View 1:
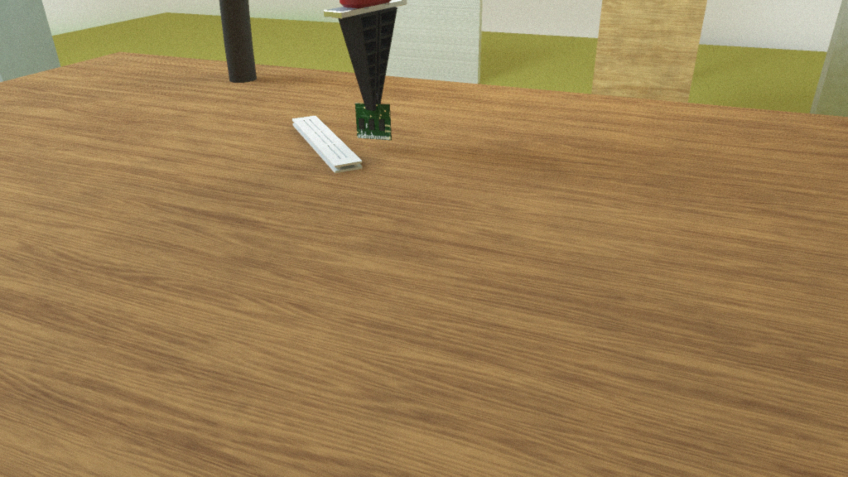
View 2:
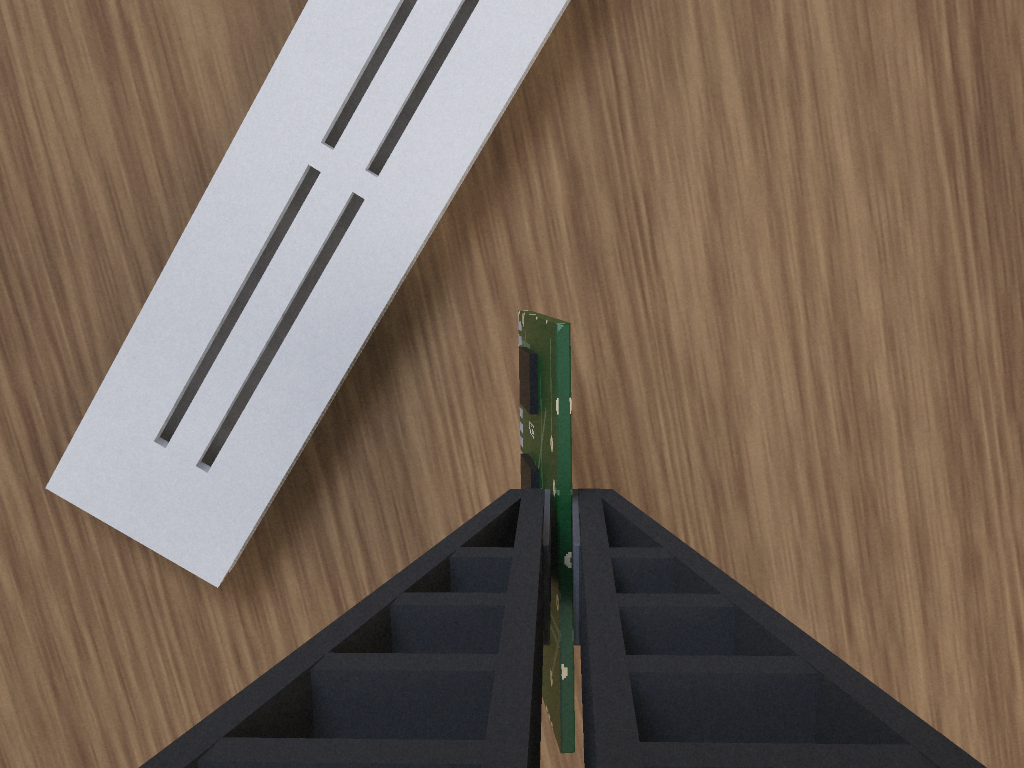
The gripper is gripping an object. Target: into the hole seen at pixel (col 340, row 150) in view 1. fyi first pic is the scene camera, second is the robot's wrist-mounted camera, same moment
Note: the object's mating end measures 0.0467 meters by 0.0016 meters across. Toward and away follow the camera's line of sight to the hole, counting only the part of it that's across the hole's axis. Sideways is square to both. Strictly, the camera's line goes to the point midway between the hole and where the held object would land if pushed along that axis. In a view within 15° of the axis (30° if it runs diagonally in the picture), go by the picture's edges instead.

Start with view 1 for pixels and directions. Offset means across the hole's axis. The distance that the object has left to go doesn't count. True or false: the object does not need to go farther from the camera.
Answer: True
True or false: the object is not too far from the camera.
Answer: False
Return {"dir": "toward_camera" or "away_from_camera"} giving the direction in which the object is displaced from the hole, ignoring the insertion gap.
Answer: {"dir": "away_from_camera"}
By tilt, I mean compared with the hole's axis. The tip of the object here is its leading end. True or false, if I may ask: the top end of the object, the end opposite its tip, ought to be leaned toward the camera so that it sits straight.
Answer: True
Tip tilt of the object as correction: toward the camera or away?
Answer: As correction, the tip should be tilted 11° away from the camera.
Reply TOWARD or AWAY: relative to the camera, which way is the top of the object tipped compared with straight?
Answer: AWAY
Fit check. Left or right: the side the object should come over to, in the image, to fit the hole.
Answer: Left
